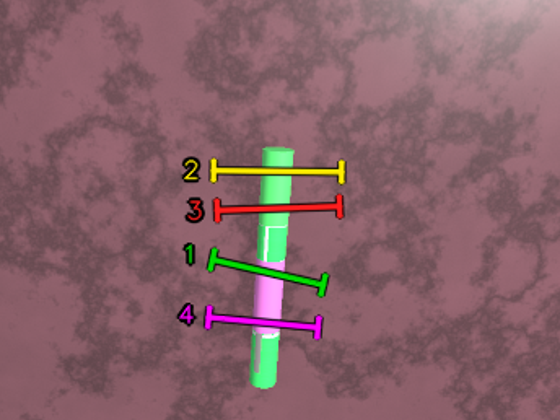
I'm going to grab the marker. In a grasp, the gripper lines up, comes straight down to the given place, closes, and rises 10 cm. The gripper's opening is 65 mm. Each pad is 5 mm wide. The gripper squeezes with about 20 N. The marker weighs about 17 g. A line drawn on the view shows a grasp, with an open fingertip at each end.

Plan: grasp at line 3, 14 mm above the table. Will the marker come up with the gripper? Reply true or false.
false
